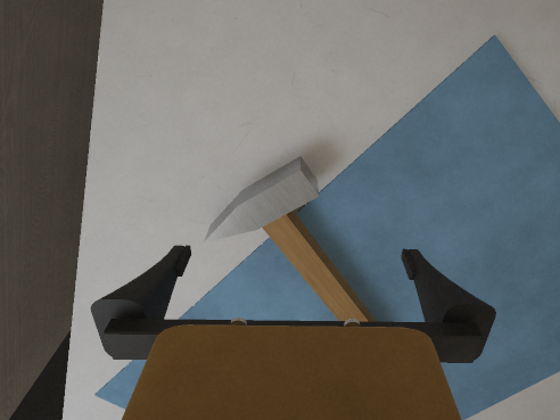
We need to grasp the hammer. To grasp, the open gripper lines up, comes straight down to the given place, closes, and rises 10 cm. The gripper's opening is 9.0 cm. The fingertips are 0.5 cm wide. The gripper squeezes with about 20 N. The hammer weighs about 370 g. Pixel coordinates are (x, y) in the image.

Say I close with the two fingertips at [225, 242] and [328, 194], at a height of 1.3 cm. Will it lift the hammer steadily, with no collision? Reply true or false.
true
